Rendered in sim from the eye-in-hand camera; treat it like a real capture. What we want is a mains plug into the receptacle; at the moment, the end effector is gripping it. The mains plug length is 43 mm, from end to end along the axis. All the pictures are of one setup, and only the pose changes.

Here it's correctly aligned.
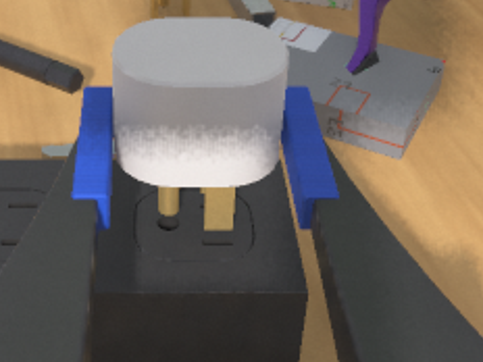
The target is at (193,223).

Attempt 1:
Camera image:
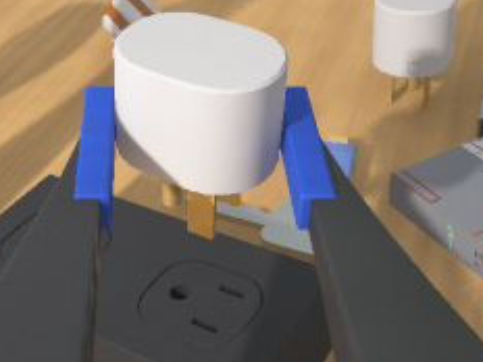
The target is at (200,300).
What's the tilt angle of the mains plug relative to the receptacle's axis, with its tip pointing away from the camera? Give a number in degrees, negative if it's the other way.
3
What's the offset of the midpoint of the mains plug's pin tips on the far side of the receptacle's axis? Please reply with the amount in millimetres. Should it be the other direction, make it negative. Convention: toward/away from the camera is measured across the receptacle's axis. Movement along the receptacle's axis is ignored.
4
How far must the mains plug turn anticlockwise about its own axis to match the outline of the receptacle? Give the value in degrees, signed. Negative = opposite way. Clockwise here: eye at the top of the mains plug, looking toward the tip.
-3
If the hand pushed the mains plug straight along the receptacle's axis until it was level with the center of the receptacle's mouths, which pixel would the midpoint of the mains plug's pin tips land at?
(200,289)
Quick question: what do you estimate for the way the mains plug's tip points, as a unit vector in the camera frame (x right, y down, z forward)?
[0.00, 0.84, 0.55]

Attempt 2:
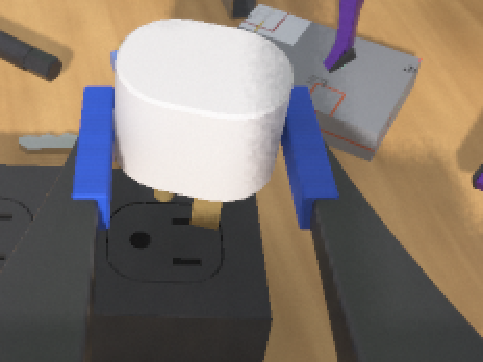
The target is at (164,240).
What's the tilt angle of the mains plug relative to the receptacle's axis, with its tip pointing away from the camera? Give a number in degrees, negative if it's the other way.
5
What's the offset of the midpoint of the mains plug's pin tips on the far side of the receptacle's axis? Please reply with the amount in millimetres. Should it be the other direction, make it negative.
5
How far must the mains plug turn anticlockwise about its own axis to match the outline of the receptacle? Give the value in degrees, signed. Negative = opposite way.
13
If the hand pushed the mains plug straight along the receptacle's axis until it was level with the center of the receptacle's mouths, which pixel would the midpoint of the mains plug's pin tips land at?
(184,228)
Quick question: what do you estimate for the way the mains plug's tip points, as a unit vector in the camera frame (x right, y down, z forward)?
[-0.05, 0.72, 0.70]

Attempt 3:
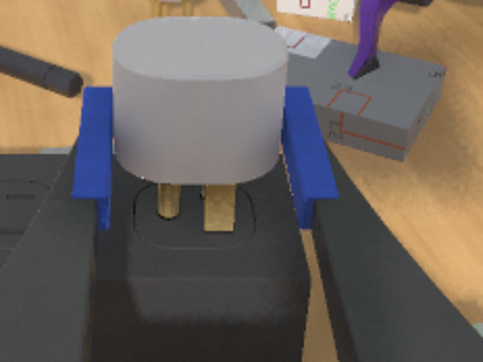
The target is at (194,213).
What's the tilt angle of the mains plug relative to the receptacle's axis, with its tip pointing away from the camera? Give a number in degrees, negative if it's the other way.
0
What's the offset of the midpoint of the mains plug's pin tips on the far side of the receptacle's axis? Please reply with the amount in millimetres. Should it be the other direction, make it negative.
0
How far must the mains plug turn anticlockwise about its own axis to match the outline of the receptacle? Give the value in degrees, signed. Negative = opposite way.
0
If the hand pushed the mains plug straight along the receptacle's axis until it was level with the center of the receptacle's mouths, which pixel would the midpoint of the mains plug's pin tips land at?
(194,213)
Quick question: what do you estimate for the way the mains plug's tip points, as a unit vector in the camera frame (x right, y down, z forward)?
[0.00, 0.86, 0.50]

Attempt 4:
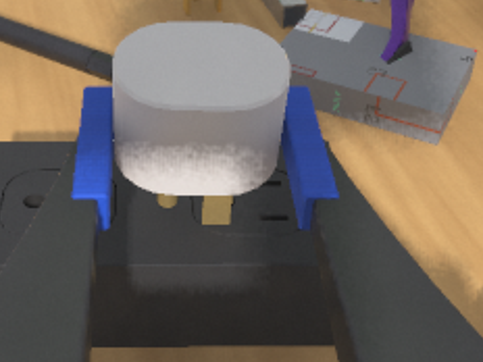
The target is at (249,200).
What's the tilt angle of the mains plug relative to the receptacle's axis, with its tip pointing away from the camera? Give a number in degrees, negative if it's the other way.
10
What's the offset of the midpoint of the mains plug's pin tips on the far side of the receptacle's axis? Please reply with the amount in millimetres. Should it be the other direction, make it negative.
-5
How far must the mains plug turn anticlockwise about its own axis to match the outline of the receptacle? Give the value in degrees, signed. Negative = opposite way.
1
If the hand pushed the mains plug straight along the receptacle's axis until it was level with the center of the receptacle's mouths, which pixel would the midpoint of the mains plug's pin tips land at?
(192,209)
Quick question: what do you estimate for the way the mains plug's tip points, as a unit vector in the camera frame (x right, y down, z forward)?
[-0.01, 0.74, 0.68]

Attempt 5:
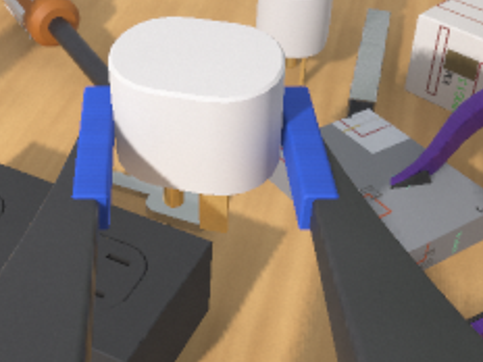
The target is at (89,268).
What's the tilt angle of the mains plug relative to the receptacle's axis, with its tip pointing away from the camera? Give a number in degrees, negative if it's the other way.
5
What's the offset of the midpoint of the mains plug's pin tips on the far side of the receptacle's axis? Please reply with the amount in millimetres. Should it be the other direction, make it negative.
-8
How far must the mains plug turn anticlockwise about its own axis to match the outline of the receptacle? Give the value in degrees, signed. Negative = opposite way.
-12
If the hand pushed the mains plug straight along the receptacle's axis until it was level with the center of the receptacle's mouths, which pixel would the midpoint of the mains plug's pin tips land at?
(195,289)
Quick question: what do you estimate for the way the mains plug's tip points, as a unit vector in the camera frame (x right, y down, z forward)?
[0.05, 0.79, 0.61]

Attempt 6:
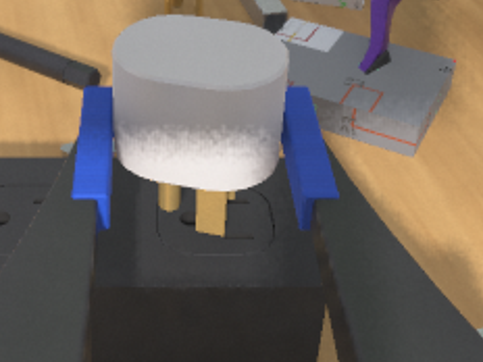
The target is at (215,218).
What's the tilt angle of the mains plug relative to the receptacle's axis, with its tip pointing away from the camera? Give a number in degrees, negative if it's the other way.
0
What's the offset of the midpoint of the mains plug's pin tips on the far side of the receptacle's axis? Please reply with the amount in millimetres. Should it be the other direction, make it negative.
-5
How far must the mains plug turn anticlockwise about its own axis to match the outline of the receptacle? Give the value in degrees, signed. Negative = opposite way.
15
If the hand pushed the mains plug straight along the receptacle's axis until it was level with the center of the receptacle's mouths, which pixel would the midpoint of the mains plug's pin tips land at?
(193,231)
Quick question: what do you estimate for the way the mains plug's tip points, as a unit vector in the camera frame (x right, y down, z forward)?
[0.00, 0.84, 0.55]

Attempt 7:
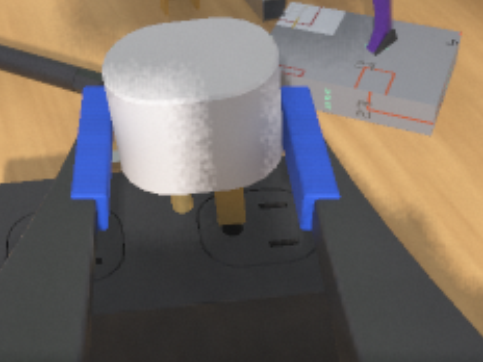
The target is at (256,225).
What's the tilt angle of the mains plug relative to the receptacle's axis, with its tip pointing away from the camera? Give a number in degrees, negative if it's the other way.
4
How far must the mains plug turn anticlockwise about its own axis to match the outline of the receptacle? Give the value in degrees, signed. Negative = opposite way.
5
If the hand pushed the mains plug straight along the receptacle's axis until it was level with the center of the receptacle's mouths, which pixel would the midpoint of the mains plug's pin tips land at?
(208,227)
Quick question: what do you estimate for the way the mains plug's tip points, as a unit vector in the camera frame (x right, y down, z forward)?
[0.13, 0.77, 0.63]
